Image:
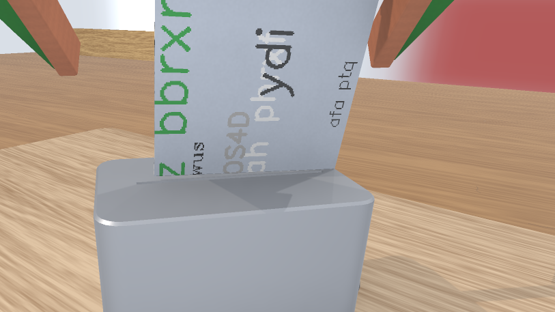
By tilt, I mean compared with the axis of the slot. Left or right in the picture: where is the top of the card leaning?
Right

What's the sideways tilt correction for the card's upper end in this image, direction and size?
Left, 4°

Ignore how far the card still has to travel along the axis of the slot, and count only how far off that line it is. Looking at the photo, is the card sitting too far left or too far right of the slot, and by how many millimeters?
Too far right, 4.0 mm

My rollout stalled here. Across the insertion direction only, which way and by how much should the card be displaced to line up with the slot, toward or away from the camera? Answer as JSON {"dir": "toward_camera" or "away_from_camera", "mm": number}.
{"dir": "toward_camera", "mm": 2.6}

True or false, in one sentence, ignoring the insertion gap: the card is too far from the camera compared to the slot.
True, it is too far from the camera.

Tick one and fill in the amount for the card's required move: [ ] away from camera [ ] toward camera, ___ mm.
Toward camera, 2.6 mm

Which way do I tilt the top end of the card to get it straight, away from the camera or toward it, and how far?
Away from the camera, 9 degrees

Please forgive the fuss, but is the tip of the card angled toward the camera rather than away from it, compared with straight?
No
